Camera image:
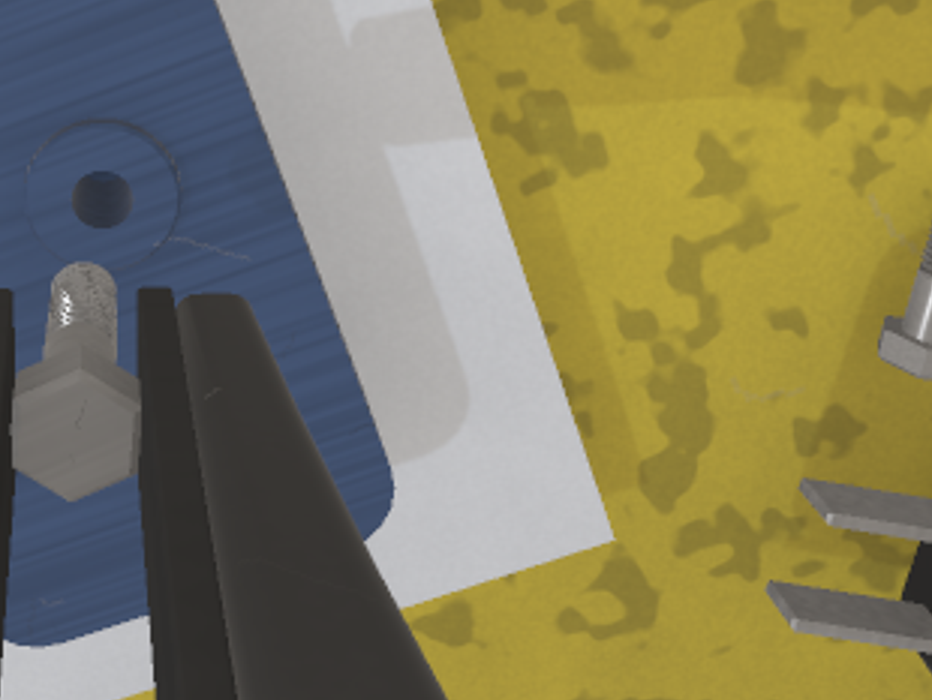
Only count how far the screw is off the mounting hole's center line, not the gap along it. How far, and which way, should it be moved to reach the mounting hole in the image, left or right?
1.1 mm right

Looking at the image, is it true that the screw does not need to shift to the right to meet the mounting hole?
No
